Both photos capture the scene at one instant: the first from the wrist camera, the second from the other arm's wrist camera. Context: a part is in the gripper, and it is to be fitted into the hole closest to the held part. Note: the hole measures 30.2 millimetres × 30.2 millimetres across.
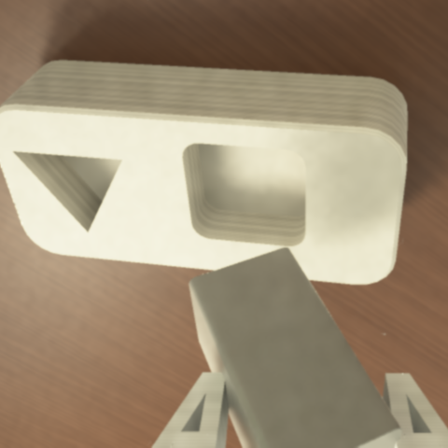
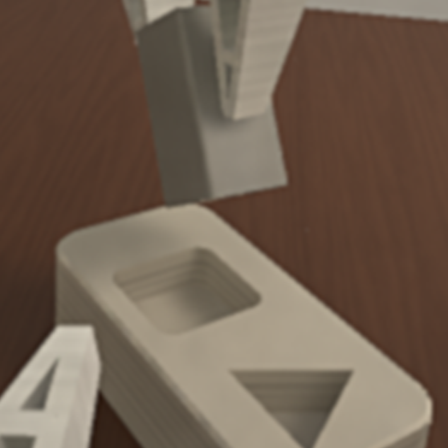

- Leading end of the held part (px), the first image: (243, 296)
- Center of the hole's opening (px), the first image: (245, 197)
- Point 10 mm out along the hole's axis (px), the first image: (236, 222)
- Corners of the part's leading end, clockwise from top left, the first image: (187, 278), (289, 244), (290, 311), (199, 344)
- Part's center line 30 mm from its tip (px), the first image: (297, 403)
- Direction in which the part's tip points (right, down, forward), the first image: [-0.41, -0.60, 0.69]
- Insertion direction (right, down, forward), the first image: [0.16, -0.60, 0.79]
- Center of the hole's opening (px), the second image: (186, 287)
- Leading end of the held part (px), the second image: (226, 197)
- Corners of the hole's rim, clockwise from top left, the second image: (106, 274), (204, 243), (269, 301), (165, 339)
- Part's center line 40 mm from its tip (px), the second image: (198, 47)
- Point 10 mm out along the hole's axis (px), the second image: (189, 254)
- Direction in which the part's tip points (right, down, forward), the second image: [0.19, 0.97, -0.15]
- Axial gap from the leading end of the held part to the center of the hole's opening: 21 mm
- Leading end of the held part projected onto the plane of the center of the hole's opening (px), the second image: (220, 267)
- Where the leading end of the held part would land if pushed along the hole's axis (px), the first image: (260, 236)
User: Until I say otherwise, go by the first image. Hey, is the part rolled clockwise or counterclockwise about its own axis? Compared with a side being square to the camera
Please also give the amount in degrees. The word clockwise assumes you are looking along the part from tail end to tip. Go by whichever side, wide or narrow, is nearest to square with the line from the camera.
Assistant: Clockwise, 14 deg
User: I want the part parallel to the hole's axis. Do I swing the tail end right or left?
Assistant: Left
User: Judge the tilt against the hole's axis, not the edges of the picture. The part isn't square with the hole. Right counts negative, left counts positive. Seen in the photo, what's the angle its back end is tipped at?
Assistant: -33°
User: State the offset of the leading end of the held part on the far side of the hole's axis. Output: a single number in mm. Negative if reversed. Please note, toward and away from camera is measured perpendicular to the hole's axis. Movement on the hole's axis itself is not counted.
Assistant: 11
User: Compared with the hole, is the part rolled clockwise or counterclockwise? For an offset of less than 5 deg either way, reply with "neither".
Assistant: neither
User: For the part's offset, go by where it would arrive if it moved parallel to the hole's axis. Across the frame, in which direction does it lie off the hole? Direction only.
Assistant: right
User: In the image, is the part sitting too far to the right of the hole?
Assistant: Yes
